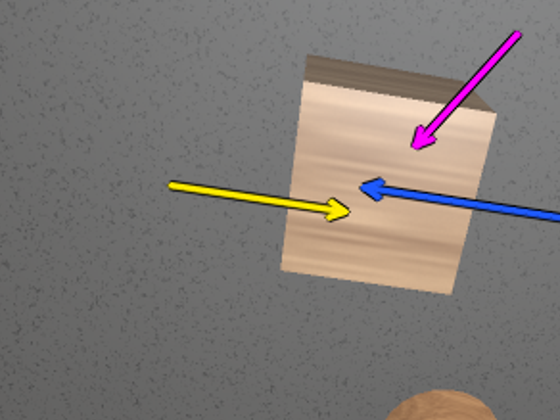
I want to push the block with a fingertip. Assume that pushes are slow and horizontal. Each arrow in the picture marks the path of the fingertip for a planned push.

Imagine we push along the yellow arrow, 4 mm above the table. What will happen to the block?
It slides, and turns counterclockwise by about 25° (seen from above).

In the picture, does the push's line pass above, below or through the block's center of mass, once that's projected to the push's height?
Below it

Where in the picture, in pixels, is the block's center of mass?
(376, 170)

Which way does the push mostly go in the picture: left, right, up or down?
right
